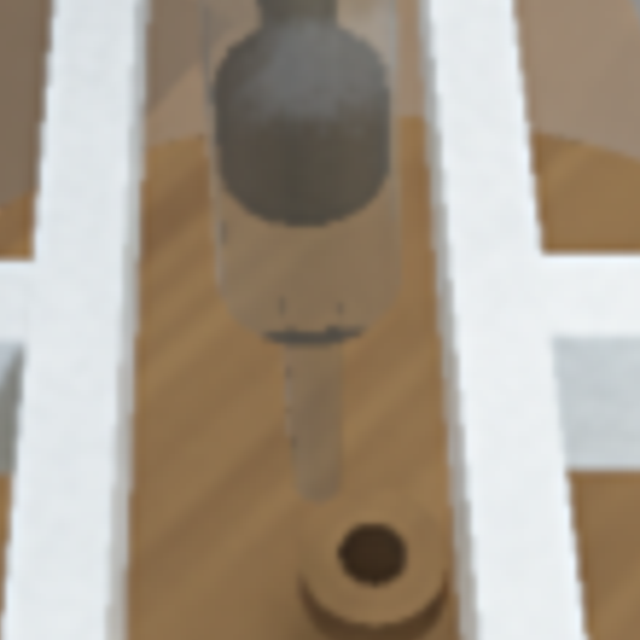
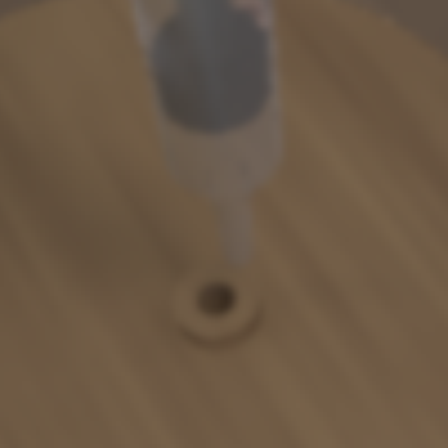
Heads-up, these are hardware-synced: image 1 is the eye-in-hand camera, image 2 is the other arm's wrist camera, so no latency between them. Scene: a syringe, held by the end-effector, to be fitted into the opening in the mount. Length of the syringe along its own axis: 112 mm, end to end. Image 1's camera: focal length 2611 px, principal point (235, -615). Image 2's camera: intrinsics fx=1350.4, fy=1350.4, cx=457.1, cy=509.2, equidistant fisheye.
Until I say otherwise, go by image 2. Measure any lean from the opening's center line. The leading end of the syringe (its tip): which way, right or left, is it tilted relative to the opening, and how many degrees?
Left, 2°

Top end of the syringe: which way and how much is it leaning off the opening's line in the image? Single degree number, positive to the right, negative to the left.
2°

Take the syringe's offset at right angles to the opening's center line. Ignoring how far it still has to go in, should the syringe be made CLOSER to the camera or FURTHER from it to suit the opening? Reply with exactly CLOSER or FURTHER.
CLOSER

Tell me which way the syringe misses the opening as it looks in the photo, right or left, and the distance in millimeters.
Right, 4 millimeters

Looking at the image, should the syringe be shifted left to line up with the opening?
Yes

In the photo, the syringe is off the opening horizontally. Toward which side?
The right side
